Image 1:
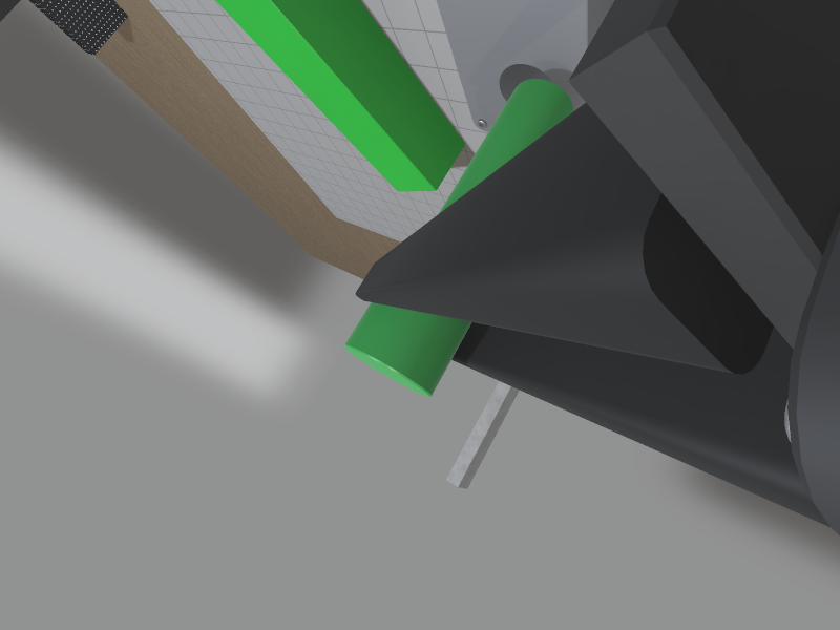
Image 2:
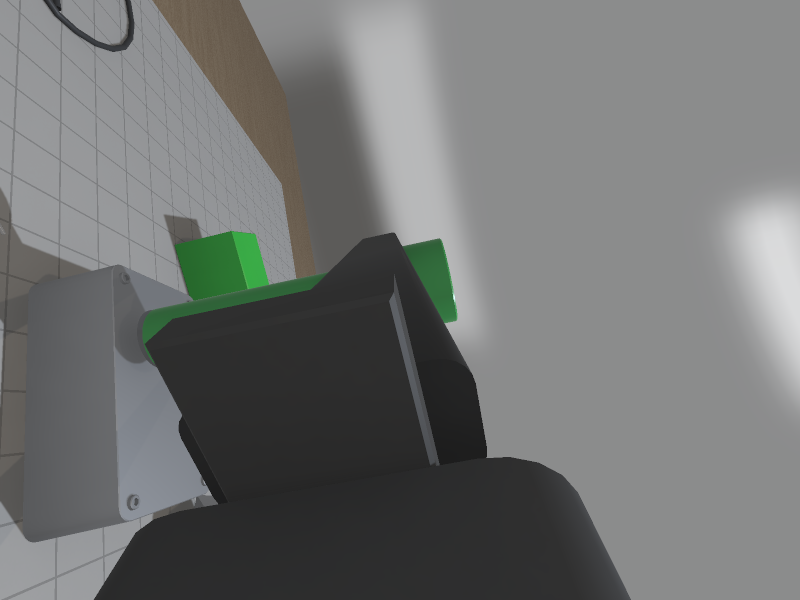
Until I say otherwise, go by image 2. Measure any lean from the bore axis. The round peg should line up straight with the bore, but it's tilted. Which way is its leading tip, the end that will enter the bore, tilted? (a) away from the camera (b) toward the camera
a

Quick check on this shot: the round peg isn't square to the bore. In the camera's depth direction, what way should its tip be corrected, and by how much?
Toward the camera, 2°

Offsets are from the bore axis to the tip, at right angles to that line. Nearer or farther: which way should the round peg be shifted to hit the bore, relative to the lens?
Farther

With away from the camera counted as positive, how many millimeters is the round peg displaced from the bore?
-12.0 mm

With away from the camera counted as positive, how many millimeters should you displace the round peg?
12.0 mm
